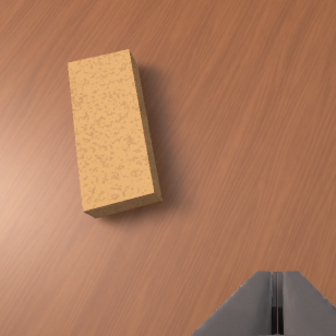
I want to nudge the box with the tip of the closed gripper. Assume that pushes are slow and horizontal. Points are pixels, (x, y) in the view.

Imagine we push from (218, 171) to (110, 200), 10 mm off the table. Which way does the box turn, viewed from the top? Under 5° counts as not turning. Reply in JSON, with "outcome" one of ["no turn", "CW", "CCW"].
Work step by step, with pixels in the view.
In the view, it goes mostly left.
The center of mass is at (113, 129).
The push's line passes below the center of mass.
Pushing left, below the center of mass, turns it clockwise.
Answer: {"outcome": "CW"}
